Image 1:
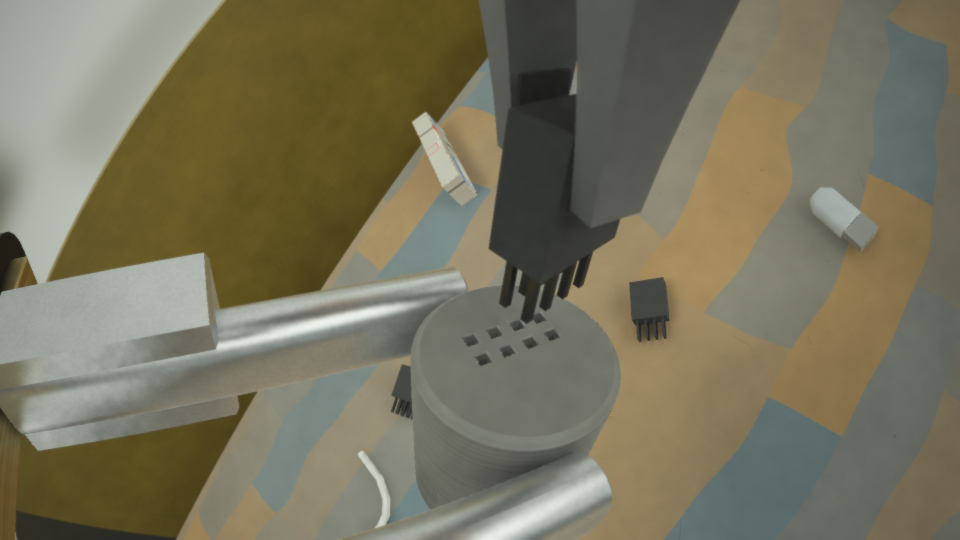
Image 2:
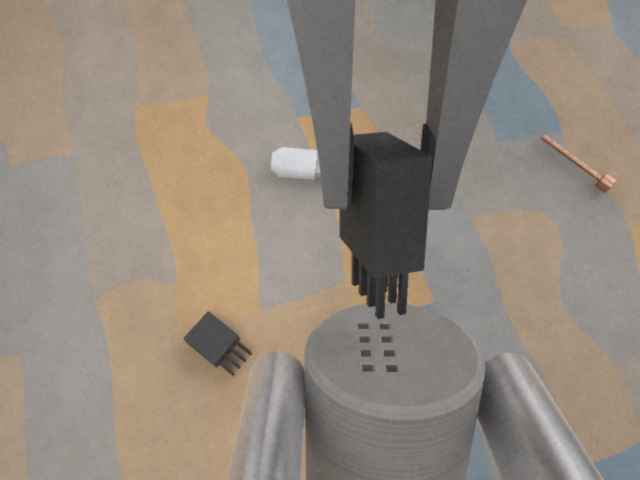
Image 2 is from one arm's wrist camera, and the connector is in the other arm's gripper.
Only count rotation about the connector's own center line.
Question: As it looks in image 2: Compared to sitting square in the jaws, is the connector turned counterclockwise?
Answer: yes

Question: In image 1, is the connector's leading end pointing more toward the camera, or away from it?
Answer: away

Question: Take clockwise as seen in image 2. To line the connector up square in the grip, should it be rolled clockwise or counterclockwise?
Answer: clockwise

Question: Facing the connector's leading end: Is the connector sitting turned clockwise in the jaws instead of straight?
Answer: yes
